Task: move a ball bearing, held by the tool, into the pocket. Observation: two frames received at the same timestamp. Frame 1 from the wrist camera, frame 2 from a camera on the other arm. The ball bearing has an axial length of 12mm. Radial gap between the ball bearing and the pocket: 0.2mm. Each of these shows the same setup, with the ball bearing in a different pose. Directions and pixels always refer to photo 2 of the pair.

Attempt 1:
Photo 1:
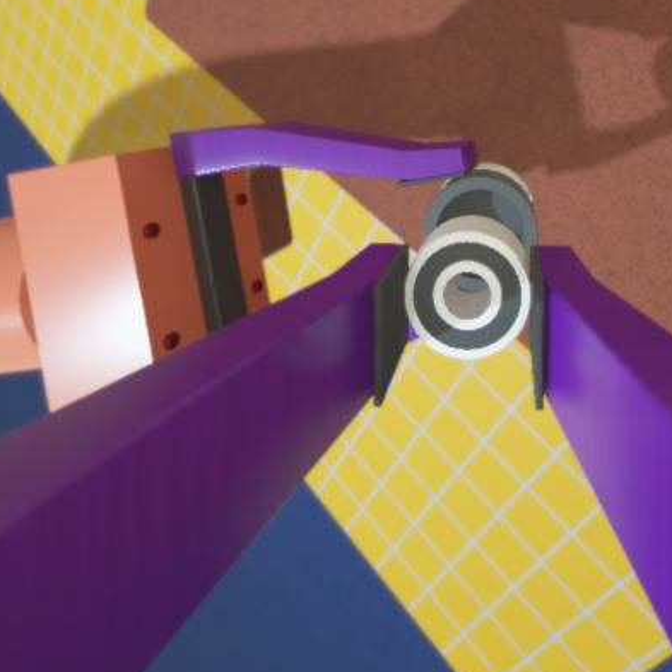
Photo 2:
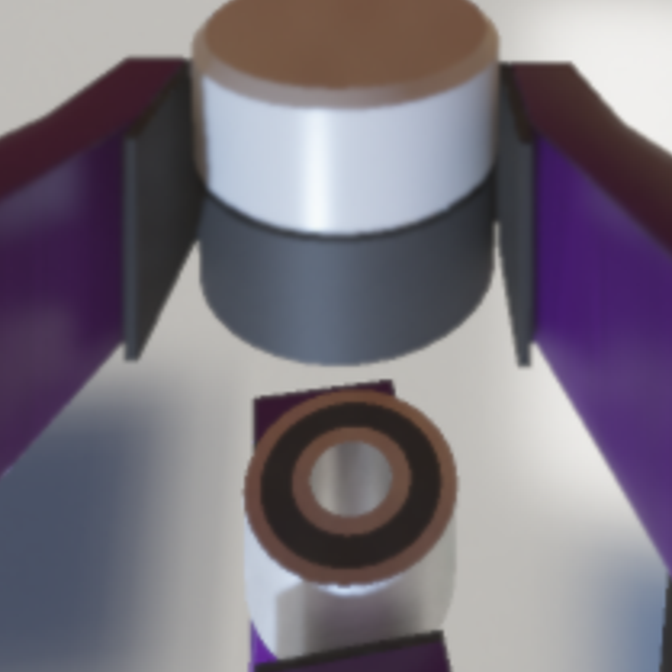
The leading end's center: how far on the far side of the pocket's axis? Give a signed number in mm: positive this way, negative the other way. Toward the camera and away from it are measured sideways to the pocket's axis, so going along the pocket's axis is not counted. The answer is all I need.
0.0
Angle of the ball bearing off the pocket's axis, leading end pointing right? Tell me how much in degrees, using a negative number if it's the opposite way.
0
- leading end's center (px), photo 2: [351, 477]

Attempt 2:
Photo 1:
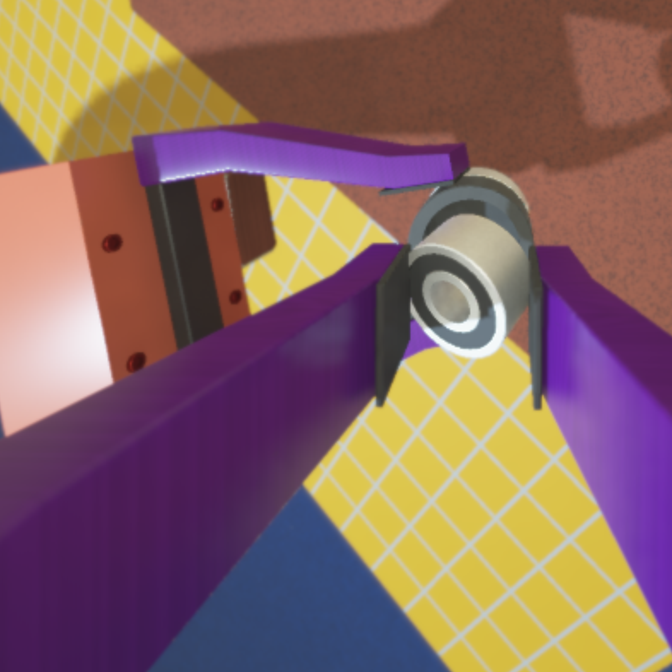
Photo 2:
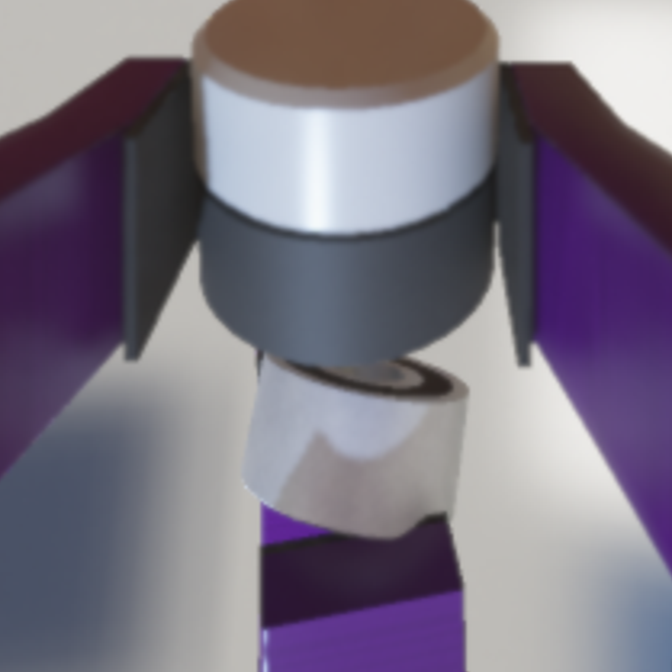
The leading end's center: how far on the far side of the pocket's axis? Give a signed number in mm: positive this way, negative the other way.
4.2
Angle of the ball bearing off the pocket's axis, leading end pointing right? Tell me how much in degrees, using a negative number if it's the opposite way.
11
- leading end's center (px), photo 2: [366, 368]

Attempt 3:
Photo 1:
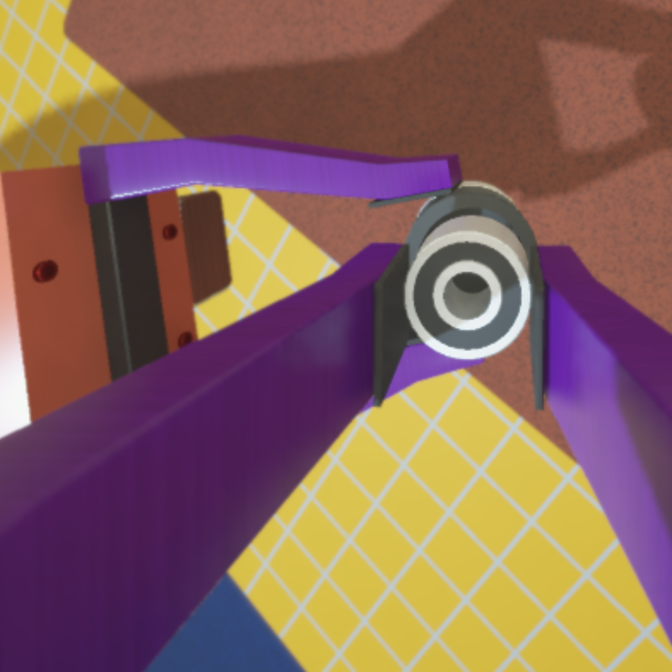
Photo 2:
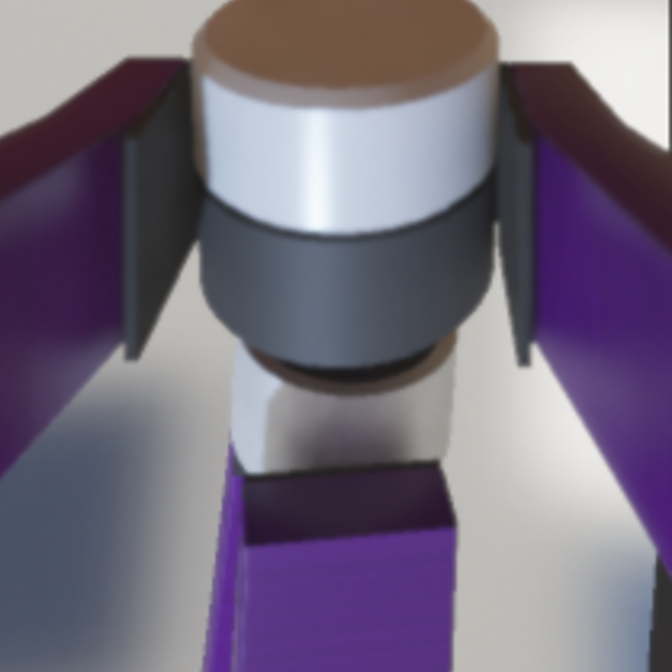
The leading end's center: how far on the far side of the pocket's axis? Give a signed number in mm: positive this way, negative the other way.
0.0
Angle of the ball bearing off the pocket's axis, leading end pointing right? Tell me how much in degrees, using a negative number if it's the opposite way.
4
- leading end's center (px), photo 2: [348, 317]

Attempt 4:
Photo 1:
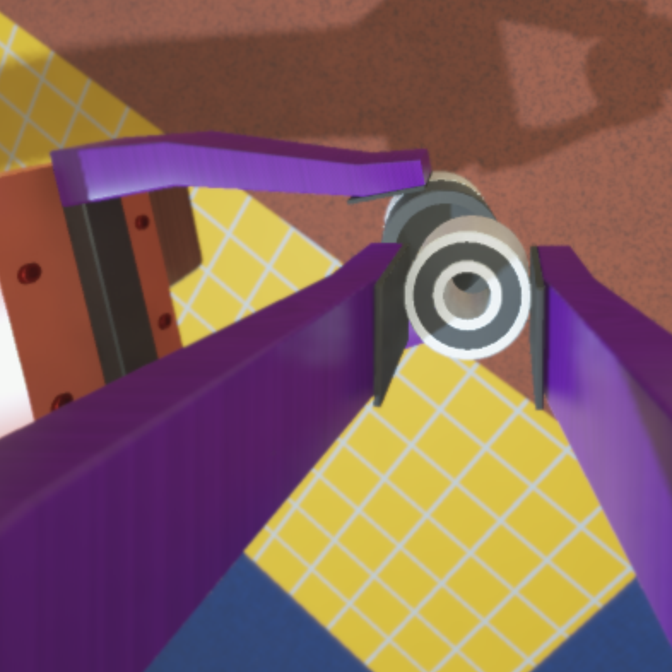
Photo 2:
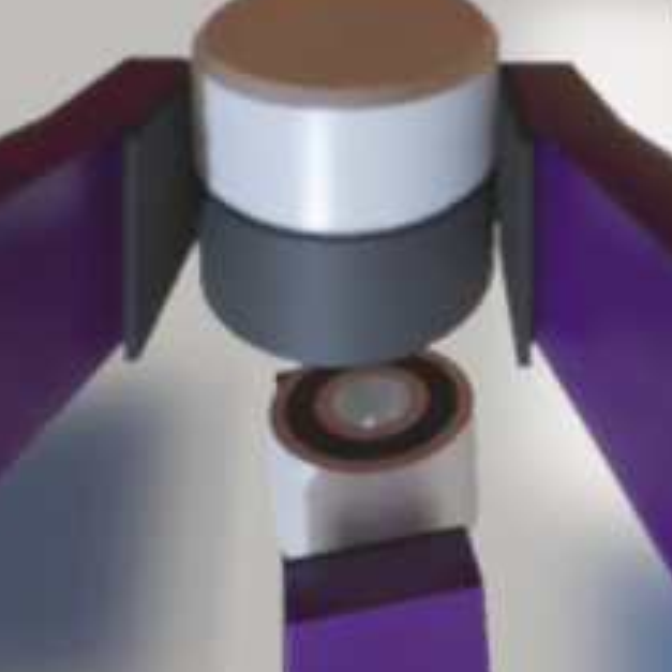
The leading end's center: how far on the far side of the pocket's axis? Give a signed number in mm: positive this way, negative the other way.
5.0
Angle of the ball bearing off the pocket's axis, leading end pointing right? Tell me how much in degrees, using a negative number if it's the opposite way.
-3
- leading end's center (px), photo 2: [371, 400]
